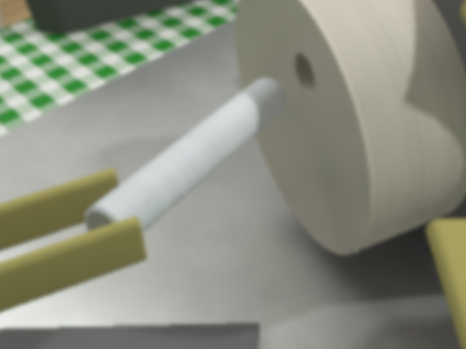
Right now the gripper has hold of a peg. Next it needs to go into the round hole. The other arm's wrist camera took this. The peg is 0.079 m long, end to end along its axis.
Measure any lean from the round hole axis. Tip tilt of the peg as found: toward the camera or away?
As found, the tip is tilted 32° away from the camera.
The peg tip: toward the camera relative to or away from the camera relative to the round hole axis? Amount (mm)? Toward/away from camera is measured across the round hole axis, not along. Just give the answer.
Away, 10.0 mm
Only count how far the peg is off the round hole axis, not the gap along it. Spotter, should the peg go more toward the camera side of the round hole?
Yes
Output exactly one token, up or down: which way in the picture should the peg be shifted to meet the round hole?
up
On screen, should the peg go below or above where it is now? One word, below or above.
above
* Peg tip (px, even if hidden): (270, 95)
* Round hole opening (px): (304, 73)
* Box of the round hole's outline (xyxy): [294, 52, 315, 94]
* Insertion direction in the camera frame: [0.91, -0.29, 0.30]
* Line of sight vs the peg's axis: 41°
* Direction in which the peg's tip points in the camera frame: [0.52, -0.42, 0.74]
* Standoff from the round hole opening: 9.4 mm
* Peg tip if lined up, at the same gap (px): (277, 82)
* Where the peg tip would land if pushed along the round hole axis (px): (296, 87)
